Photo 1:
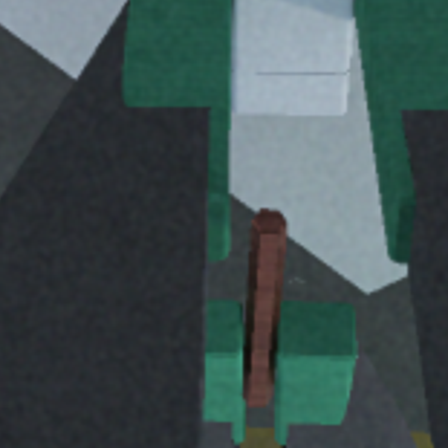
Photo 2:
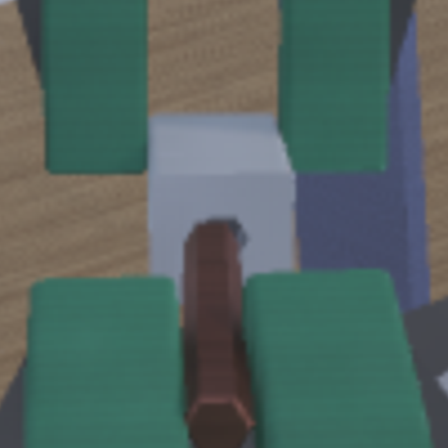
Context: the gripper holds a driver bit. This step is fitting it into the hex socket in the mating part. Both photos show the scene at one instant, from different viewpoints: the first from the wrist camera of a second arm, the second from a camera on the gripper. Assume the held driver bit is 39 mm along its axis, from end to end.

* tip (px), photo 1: [269, 220]
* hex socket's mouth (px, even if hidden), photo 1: [287, 76]
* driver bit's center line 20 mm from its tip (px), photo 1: [262, 316]
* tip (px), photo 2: [210, 243]
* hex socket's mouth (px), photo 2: [222, 239]
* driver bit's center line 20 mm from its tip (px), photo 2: [214, 325]
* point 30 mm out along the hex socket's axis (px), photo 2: [239, 352]
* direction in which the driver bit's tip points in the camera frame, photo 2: [0.05, -0.30, 0.95]
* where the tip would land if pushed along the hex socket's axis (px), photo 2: [202, 180]
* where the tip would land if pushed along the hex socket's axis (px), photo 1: [273, 110]
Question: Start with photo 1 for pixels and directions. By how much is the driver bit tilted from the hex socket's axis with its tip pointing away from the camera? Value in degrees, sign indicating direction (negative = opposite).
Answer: 0.0
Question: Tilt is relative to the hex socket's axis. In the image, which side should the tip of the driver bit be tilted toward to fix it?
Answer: Left
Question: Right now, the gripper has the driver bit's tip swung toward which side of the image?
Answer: Right
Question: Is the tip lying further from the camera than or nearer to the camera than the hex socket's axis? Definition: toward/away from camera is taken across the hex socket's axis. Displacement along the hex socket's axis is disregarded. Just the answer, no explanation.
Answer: nearer
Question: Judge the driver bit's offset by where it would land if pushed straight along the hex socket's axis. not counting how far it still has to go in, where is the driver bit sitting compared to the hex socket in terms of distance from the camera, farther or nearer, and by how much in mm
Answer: nearer, 6.0 mm
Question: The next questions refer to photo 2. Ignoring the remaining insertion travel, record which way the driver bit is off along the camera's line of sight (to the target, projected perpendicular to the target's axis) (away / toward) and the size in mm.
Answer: Toward, 6.1 mm
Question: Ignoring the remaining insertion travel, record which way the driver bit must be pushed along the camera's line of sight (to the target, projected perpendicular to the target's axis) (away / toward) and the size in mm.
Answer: Away, 6.1 mm
